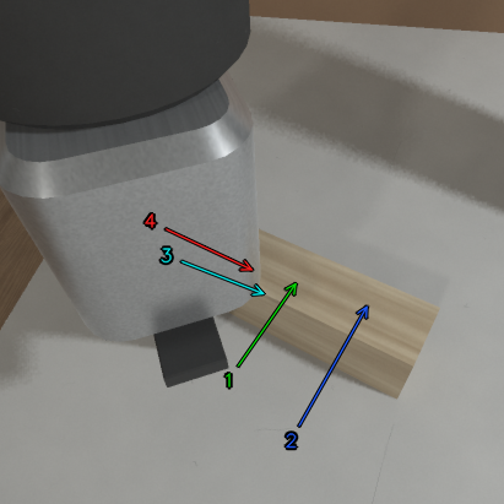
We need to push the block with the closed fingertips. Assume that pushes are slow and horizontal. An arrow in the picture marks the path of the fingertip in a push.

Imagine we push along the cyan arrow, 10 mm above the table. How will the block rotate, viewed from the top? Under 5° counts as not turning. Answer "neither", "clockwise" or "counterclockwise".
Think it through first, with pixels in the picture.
The push goes from (181, 261) to (263, 293).
In the picture, it goes mostly right.
The center of mass is at (321, 308). Projected to the push's height, it's at (320, 315).
The push's line passes through the center of mass.
Pushing right, through the center of mass, slides it with almost no turn.
Answer: neither
